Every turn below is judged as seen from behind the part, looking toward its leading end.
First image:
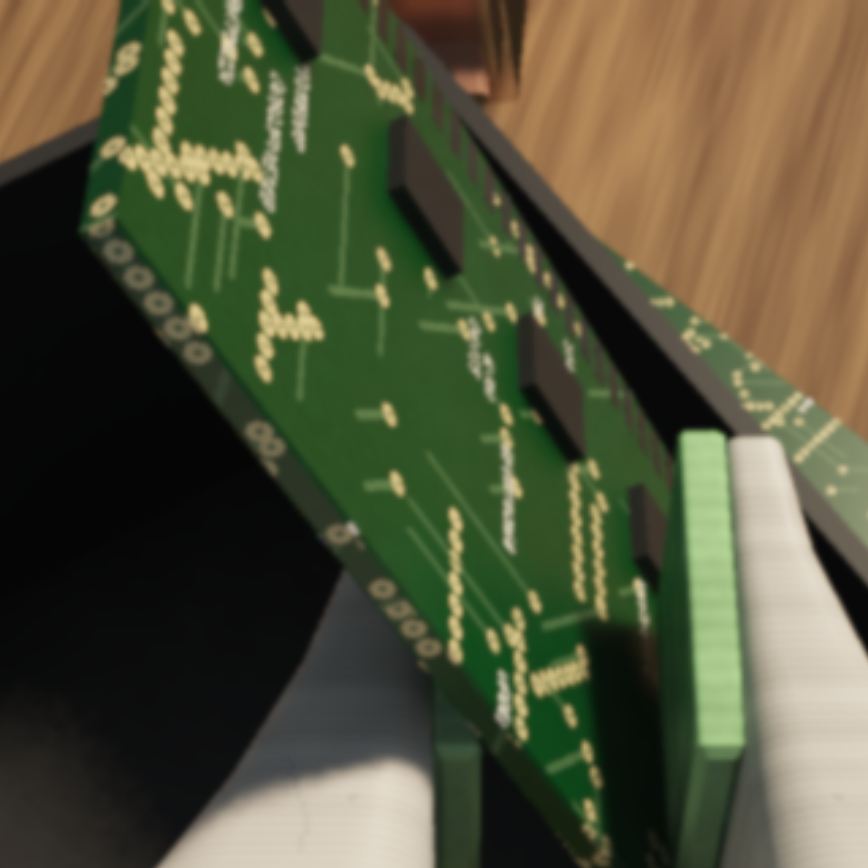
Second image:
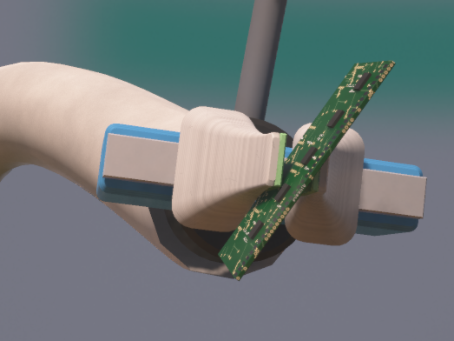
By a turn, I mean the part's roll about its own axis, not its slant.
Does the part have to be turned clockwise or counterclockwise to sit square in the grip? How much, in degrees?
Clockwise, 28 deg
